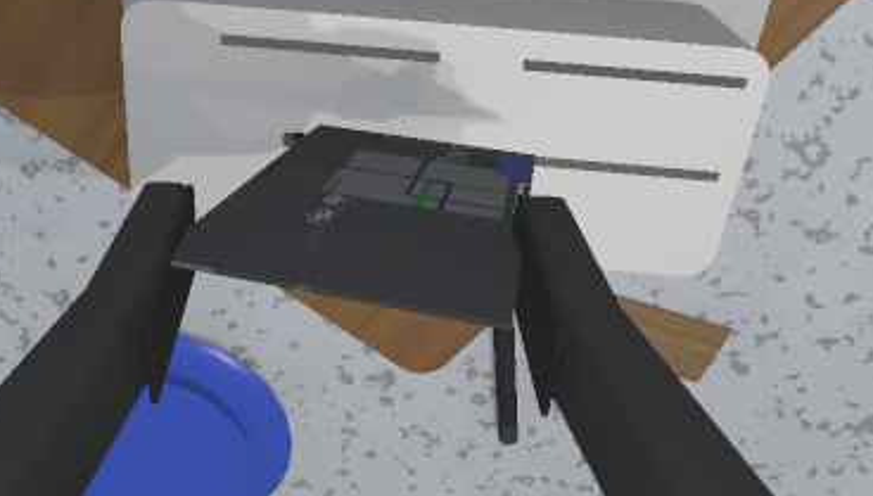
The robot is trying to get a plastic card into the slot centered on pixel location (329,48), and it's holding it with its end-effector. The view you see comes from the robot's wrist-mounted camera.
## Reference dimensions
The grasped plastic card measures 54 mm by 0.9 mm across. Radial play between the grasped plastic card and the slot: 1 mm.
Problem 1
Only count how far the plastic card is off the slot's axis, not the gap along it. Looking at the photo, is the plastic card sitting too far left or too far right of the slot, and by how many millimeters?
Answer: Too far right, 25.9 mm
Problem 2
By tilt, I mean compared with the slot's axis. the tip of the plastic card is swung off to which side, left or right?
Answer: right
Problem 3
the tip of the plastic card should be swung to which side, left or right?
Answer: left
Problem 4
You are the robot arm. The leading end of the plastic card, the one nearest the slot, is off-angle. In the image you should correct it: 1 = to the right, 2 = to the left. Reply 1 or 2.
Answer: 2
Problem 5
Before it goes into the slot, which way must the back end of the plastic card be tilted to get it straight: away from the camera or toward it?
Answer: The back end must be tilted 10.1° away from the camera.
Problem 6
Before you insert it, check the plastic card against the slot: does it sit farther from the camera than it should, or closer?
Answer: Farther
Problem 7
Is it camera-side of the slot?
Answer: No.
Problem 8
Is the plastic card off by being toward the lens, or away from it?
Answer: Away from the lens, 16.1 mm.
